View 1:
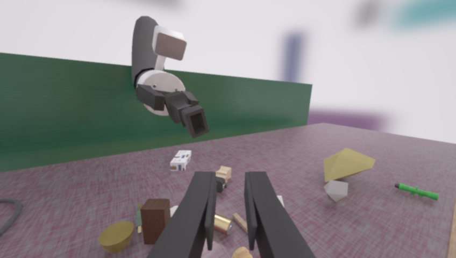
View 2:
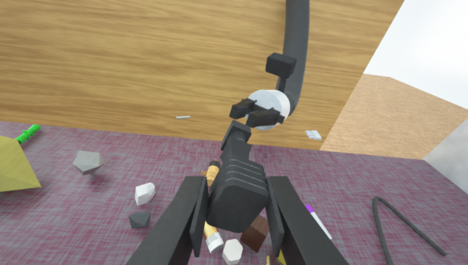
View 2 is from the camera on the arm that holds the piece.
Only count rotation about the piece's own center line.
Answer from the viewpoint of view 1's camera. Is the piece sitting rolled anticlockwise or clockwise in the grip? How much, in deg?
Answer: 25° anticlockwise
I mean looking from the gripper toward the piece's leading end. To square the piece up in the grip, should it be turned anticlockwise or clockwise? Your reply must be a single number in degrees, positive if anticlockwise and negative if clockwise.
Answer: 25
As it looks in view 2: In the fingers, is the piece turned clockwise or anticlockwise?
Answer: clockwise
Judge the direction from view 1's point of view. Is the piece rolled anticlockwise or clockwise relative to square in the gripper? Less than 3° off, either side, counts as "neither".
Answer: anticlockwise
